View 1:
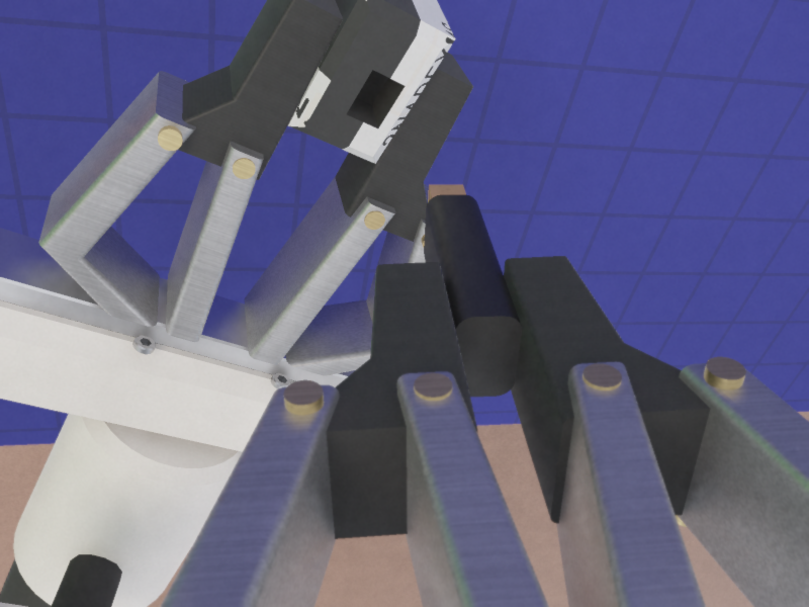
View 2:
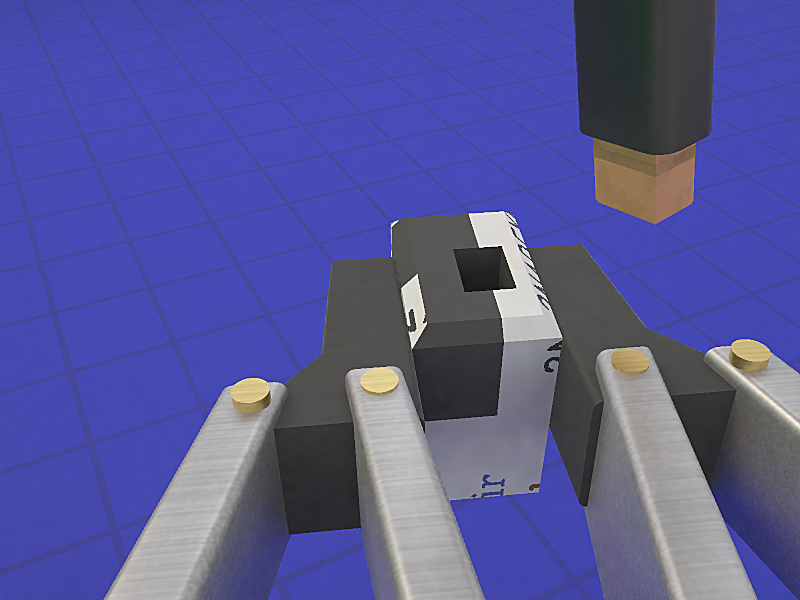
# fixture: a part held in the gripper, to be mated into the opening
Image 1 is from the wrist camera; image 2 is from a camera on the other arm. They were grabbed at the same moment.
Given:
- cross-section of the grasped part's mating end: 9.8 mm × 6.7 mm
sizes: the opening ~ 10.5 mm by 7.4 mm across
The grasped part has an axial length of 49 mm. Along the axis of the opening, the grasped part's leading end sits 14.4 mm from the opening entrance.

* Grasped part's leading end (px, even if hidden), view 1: (444, 206)
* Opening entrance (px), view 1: (375, 100)
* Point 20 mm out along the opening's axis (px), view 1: (390, 155)
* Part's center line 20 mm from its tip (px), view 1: (458, 257)
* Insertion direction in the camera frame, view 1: [-0.16, -0.67, 0.73]
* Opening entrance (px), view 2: (483, 268)
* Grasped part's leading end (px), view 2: (643, 203)
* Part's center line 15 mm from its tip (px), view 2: (642, 88)
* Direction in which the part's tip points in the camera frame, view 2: [0.17, 0.82, 0.55]
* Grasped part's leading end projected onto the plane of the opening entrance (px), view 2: (624, 293)
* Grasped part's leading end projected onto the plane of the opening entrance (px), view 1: (430, 166)
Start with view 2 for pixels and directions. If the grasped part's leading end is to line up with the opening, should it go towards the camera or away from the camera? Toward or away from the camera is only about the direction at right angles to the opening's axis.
Away
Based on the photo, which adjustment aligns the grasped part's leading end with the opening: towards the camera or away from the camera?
Away
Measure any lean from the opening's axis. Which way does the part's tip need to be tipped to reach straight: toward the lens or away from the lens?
Away from the lens, by 3°.
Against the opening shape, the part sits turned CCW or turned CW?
CCW
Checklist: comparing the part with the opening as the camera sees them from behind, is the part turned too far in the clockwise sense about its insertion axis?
No
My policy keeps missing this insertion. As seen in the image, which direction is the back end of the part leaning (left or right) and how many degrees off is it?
Left, 10 degrees
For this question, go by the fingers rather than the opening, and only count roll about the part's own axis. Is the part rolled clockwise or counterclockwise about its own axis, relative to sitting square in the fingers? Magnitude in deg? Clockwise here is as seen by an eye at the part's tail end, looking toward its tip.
2 deg clockwise
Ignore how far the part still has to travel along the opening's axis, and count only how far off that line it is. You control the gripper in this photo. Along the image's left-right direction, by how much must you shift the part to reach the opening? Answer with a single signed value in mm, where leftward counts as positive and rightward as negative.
+19.8 mm
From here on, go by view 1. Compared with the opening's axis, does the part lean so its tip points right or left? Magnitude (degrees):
2 deg right
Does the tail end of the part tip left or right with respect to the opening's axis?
Left
